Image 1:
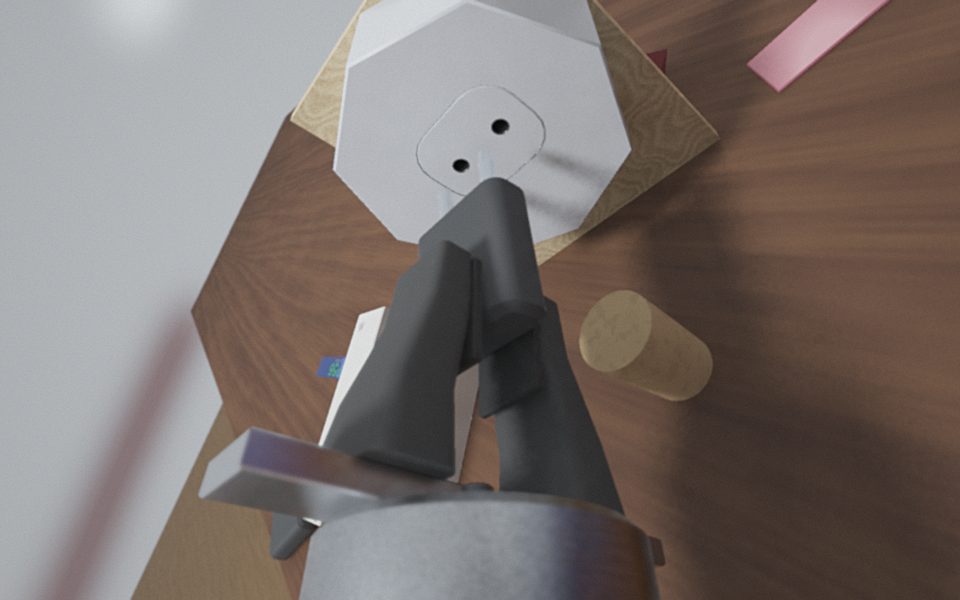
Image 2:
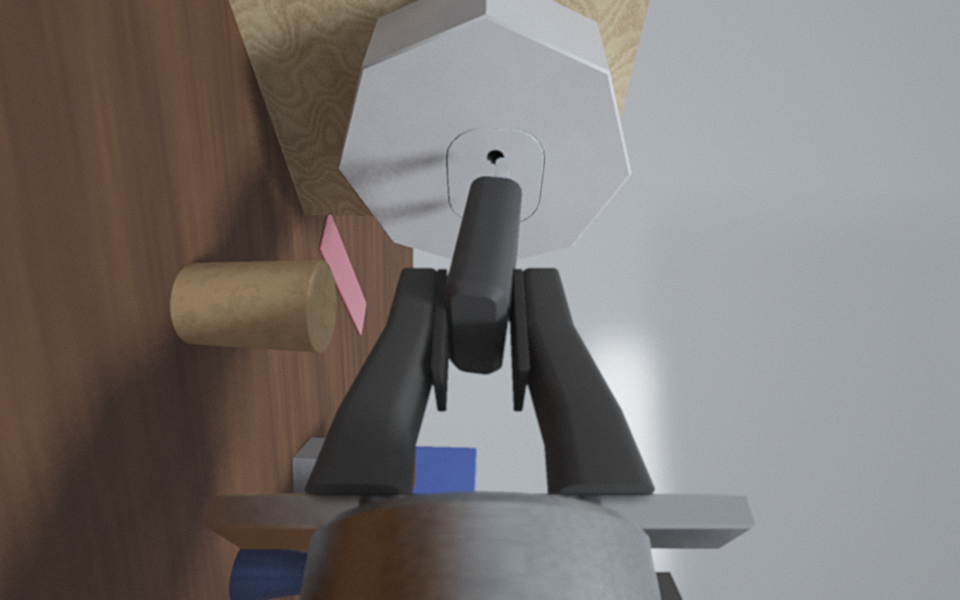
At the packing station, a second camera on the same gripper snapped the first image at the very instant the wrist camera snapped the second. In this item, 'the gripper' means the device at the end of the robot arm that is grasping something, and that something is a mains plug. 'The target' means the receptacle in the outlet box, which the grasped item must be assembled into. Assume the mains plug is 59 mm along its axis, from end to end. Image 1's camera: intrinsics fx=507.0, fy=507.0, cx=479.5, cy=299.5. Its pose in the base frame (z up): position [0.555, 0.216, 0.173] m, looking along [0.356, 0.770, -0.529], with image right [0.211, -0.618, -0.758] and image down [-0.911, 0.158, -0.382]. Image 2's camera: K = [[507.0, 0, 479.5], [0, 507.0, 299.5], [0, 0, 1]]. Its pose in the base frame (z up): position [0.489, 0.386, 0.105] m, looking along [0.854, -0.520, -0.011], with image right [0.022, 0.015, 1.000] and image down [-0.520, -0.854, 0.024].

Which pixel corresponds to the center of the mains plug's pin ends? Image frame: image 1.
[464, 174]
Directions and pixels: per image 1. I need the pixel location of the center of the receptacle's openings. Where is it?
[480, 147]
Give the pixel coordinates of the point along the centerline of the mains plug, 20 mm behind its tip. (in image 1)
[469, 224]
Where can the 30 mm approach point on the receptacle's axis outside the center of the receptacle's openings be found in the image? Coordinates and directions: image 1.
[481, 213]
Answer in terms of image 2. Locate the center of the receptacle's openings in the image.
[494, 180]
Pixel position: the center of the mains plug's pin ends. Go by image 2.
[502, 188]
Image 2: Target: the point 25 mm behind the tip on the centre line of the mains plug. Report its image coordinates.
[491, 243]
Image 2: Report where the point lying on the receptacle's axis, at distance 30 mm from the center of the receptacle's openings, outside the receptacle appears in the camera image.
[493, 244]
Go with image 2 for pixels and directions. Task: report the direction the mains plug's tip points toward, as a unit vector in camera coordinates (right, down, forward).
[0.14, -0.76, 0.63]
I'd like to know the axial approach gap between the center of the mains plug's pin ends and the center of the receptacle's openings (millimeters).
10.1
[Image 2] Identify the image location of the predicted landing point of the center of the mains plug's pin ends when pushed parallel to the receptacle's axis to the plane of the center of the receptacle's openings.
[502, 168]
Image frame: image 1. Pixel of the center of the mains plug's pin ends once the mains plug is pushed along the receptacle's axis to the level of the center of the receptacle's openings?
[464, 153]
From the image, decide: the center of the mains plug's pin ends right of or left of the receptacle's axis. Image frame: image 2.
right
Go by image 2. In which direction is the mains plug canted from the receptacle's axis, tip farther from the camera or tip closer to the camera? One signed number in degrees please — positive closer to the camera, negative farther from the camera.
-1
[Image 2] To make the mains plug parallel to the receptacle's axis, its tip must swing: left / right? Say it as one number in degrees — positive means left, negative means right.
+7
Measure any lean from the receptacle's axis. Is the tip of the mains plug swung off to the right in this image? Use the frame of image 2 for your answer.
Yes.
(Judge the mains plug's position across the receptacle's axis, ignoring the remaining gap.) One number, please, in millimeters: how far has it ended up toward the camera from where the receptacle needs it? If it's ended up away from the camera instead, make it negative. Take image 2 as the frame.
+5.0 mm
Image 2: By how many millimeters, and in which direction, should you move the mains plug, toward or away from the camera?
5.0 mm away from the camera
